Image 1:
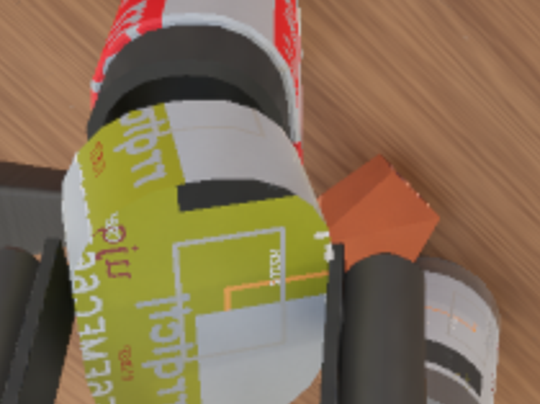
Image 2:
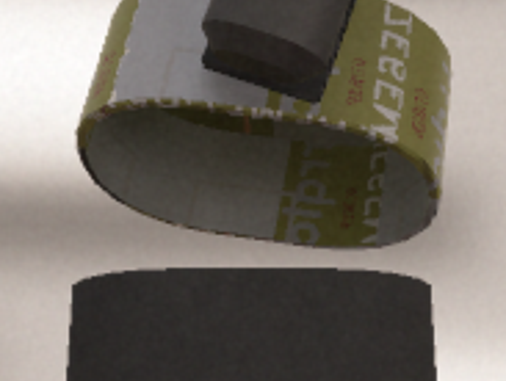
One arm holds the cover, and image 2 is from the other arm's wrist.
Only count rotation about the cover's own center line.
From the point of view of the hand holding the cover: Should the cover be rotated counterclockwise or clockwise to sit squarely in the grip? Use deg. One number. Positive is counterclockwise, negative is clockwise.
2
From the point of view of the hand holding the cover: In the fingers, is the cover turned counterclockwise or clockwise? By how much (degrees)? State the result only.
2 degrees clockwise
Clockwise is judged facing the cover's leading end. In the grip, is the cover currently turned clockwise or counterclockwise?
counterclockwise
